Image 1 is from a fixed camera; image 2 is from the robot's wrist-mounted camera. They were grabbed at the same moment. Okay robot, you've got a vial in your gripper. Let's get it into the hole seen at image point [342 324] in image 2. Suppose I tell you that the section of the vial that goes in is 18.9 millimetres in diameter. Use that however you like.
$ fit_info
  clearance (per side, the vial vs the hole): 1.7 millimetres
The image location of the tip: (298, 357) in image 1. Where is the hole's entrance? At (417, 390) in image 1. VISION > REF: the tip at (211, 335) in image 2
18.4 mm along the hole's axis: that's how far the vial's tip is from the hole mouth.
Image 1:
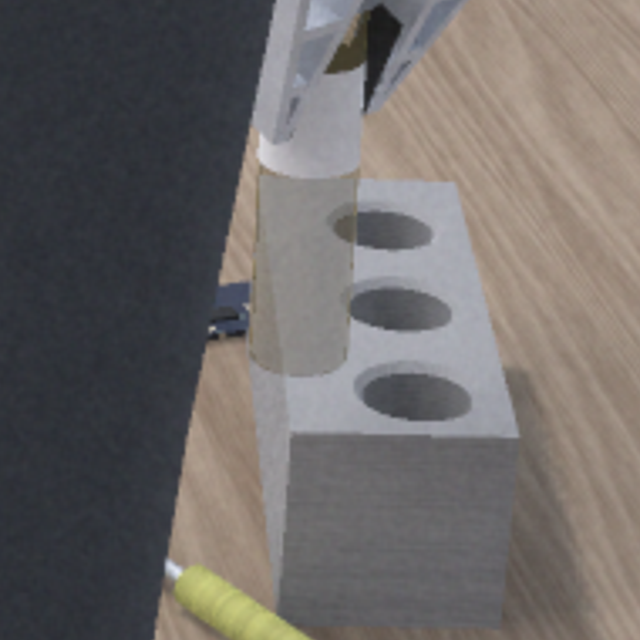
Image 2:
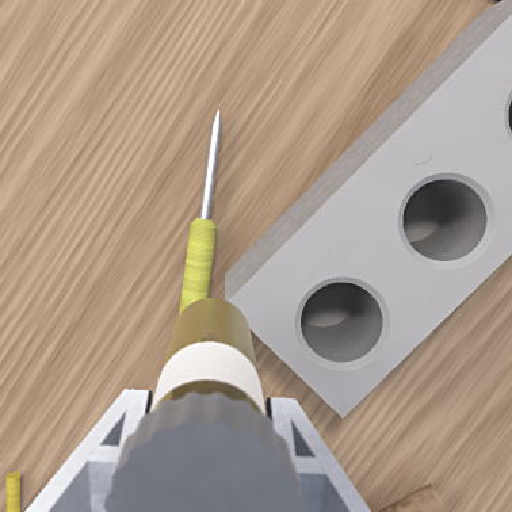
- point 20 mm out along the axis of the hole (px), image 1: (425, 301)
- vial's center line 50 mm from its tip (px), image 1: (311, 114)
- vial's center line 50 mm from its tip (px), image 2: (208, 412)
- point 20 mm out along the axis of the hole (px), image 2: (357, 346)
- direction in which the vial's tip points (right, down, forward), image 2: [0.04, -0.03, 1.00]
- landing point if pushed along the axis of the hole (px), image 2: (213, 315)
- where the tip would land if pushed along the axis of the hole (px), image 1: (291, 442)
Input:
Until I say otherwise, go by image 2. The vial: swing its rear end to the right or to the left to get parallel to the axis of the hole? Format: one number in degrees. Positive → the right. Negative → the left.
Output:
-1
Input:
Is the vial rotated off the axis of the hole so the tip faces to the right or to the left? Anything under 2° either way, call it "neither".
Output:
neither
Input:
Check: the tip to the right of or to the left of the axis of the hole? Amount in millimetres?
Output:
left, 33.1 mm
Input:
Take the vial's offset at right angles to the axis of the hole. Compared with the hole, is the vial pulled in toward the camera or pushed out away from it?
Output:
Pulled in
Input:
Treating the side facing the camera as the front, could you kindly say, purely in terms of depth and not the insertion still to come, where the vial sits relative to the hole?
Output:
In front of it
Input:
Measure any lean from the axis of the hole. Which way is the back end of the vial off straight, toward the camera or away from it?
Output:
Toward the camera, by 2°.
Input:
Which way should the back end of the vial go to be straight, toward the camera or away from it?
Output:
Away from the camera, by 2°.
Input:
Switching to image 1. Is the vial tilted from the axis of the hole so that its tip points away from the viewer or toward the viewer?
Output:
toward
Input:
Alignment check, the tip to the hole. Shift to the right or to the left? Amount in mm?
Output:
right, 23.8 mm
